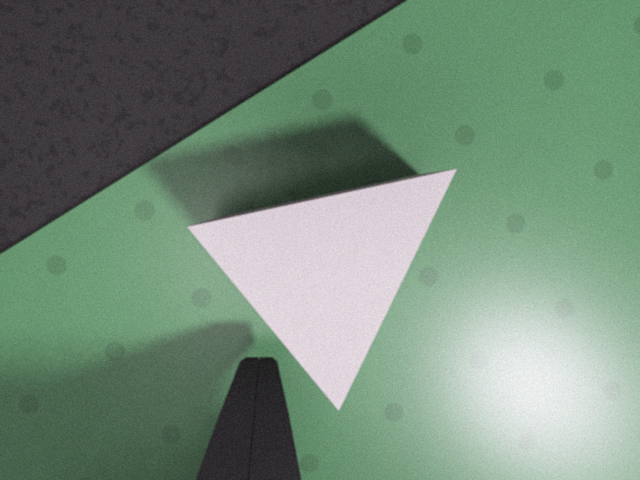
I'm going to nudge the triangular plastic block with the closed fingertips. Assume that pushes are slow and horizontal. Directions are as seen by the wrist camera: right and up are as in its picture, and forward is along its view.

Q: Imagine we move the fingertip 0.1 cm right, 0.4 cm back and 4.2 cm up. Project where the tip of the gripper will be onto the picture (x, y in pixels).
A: (261, 190)

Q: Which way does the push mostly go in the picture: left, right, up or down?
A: up

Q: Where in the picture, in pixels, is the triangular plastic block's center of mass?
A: (324, 259)

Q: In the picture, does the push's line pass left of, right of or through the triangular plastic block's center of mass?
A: Left of it

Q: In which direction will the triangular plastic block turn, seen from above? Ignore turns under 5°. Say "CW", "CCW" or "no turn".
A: CW

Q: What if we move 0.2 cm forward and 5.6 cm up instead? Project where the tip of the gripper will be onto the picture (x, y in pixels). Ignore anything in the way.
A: (260, 137)
